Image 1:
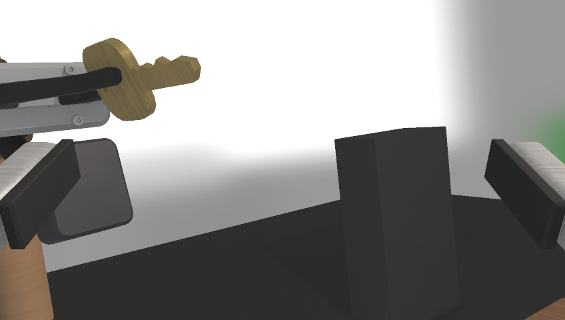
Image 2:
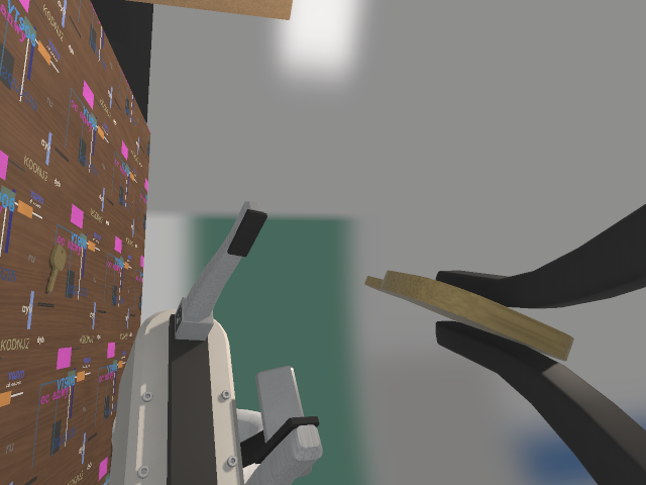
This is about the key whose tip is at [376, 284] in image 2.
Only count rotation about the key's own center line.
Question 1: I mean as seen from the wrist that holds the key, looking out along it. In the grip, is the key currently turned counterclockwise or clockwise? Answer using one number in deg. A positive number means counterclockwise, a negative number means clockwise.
-22.8

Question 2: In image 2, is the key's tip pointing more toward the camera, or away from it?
away

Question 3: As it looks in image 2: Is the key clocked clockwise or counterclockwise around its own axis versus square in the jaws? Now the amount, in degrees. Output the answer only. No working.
clockwise, 22.8°
